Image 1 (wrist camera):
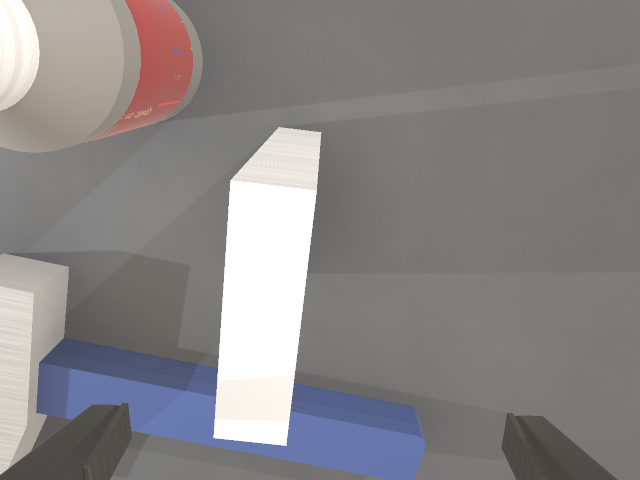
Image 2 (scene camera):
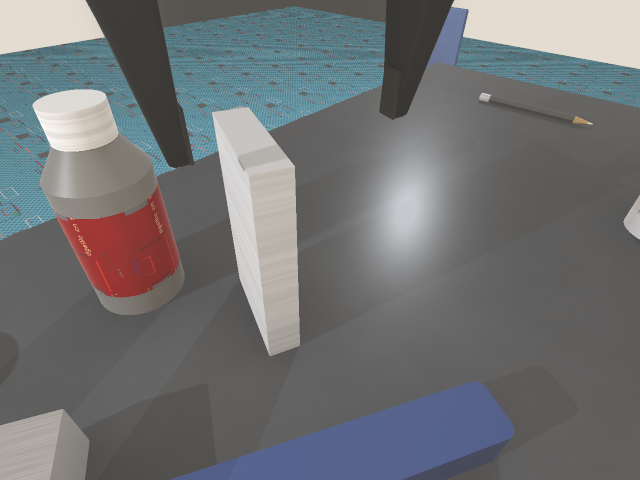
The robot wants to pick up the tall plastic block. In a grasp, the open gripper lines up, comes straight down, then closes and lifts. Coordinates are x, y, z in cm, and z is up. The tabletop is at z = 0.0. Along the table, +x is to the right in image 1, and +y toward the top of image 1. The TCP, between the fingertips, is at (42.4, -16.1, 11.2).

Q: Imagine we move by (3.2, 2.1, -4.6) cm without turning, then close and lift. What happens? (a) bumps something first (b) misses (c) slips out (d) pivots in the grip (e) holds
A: a
